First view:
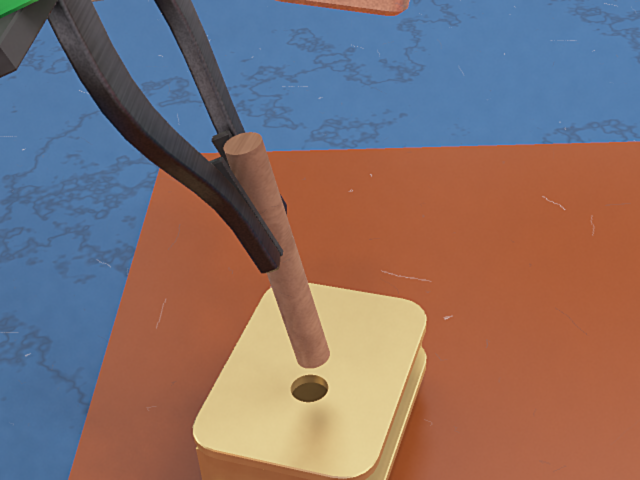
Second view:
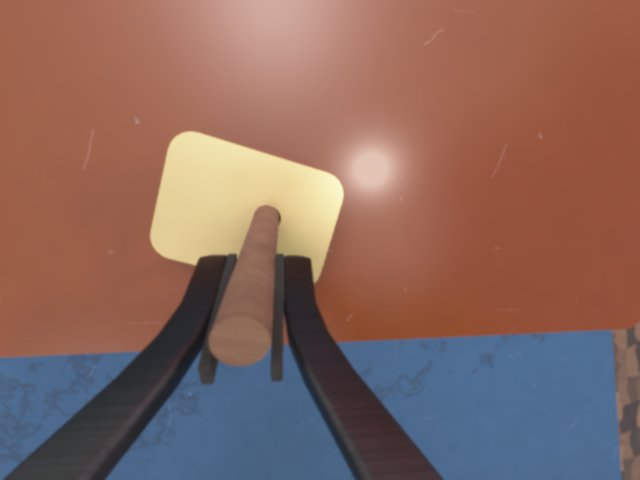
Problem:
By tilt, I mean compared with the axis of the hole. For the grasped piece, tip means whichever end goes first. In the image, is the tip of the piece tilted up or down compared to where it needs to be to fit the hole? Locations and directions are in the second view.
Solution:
up

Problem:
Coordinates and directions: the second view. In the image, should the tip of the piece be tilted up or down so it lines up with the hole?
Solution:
down

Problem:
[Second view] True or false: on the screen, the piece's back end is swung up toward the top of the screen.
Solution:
False

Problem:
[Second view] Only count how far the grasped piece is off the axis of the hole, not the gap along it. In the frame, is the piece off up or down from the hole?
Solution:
up

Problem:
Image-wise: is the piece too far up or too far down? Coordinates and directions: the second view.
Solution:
Too far up

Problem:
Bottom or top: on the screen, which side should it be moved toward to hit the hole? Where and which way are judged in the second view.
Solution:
bottom
